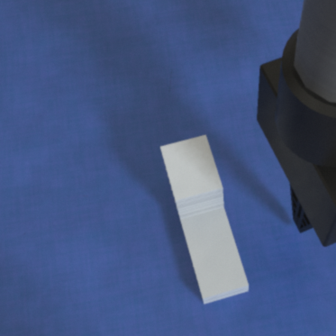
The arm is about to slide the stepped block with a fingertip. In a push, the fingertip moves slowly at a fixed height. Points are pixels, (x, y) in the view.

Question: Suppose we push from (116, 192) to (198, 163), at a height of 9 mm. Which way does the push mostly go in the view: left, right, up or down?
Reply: right

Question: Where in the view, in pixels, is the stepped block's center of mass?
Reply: (200, 205)

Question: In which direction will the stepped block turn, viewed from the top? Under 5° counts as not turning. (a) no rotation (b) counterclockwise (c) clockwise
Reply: c
